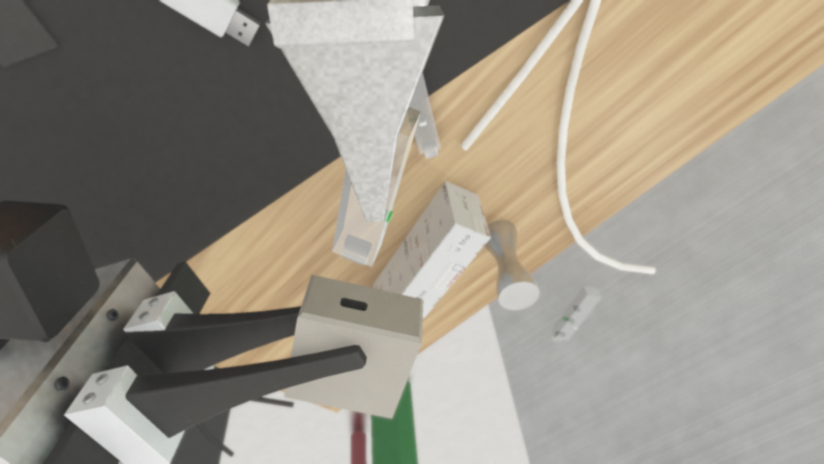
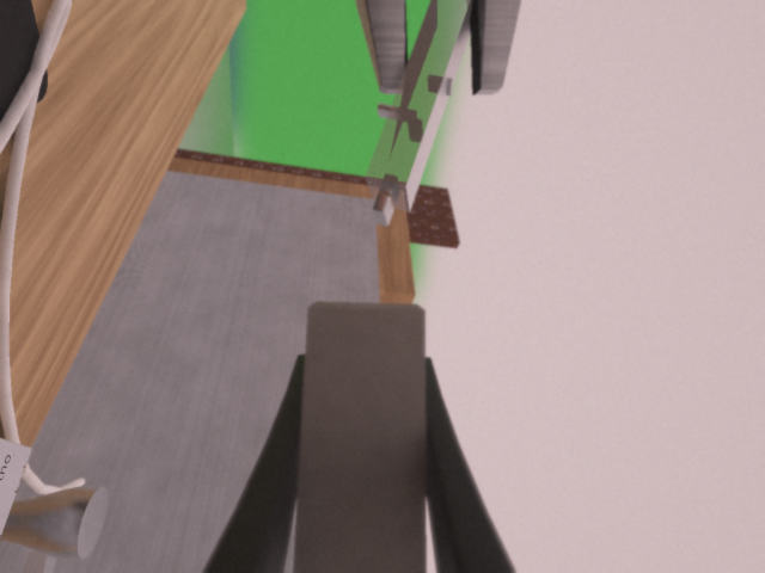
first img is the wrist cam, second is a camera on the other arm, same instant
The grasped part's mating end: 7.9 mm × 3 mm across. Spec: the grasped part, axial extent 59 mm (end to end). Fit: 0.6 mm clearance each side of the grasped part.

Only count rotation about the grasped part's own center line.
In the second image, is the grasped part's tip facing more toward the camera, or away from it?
toward
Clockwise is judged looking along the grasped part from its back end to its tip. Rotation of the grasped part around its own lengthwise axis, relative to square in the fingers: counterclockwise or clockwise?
clockwise
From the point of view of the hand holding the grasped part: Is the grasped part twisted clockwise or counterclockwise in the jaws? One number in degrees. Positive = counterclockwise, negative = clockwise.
-13.9
